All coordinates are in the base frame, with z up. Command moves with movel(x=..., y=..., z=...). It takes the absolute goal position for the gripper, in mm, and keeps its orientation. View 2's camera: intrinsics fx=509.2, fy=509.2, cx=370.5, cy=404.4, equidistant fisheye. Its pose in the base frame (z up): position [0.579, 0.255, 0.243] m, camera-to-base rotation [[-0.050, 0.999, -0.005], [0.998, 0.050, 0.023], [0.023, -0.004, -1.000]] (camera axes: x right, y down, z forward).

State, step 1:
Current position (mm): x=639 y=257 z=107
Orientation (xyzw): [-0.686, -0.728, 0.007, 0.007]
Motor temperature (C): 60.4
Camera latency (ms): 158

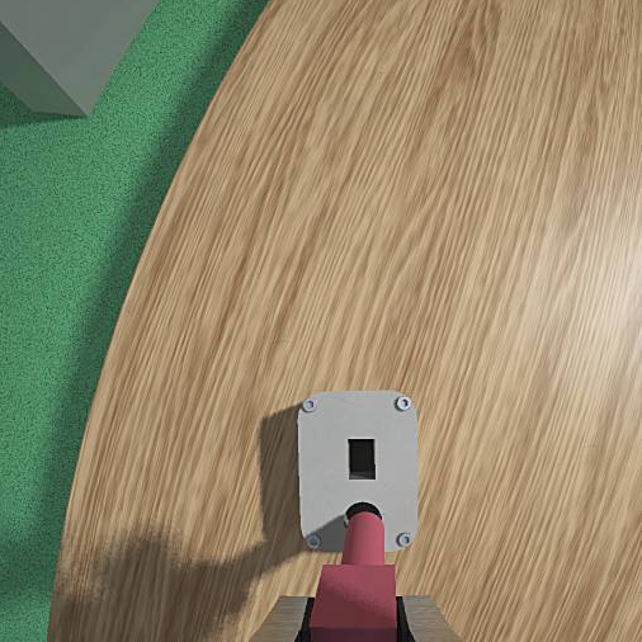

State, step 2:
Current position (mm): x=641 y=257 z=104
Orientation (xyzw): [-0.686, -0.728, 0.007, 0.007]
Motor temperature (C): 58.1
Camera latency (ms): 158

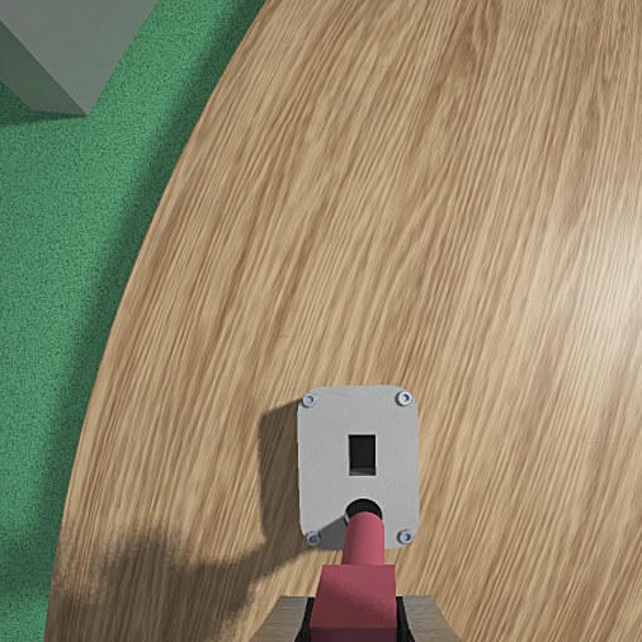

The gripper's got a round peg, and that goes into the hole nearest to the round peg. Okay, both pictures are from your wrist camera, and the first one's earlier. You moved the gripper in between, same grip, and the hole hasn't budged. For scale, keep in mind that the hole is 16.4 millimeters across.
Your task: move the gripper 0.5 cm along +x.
movel(x=646, y=257, z=104)
